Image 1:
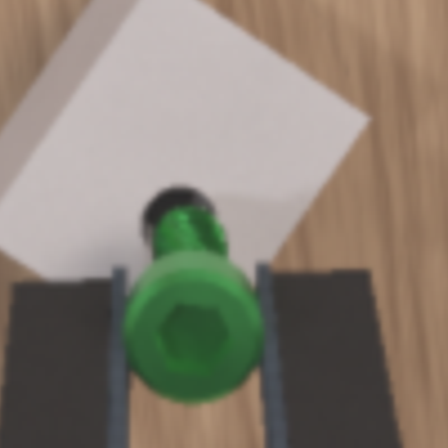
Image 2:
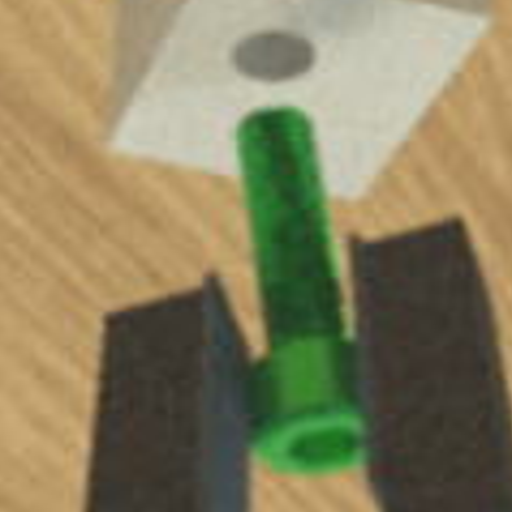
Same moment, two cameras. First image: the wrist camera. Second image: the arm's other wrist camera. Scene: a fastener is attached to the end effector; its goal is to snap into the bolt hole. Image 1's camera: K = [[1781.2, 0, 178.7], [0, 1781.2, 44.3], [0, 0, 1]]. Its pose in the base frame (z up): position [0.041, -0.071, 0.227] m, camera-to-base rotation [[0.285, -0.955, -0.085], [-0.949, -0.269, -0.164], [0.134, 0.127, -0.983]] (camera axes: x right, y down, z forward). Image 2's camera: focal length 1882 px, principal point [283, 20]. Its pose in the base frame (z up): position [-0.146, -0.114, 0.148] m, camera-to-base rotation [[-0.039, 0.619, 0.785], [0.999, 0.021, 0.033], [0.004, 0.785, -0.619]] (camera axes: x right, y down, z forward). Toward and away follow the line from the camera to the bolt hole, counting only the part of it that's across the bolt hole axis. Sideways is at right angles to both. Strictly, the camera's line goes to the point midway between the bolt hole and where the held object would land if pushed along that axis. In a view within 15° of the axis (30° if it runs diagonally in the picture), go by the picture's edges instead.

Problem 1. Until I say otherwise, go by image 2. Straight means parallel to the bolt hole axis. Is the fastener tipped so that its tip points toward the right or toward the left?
Its tip points toward the left.

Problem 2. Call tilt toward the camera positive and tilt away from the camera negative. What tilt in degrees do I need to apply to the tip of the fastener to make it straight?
+2°

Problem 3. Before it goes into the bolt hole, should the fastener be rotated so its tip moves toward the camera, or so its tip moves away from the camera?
It should be rotated so its tip moves toward the camera.
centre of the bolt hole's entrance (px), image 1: [179, 224]
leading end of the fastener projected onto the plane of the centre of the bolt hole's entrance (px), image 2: [273, 57]
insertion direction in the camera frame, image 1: [-0.13, -0.13, 0.98]
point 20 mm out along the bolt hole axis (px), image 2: [273, 224]
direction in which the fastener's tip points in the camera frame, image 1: [0.00, -0.14, 0.99]
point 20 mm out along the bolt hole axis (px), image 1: [205, 269]
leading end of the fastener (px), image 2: [273, 127]
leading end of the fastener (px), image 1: [190, 241]
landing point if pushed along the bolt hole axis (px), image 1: [179, 223]
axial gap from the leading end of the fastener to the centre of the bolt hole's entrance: 8.6 mm
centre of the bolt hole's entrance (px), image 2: [273, 57]
